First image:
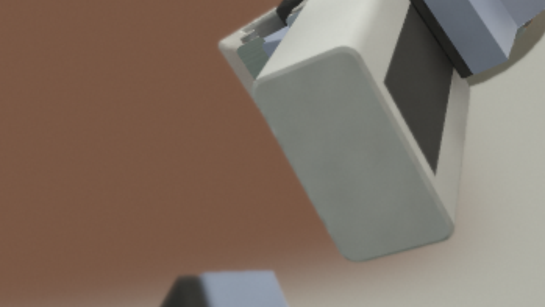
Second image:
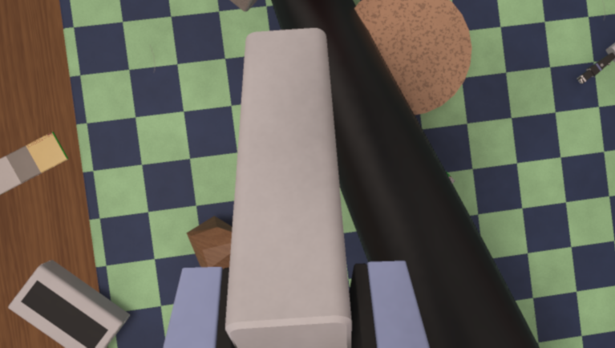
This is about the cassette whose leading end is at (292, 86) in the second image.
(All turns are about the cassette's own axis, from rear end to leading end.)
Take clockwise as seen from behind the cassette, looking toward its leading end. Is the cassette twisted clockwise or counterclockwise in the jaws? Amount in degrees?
Counterclockwise, 4.4 deg
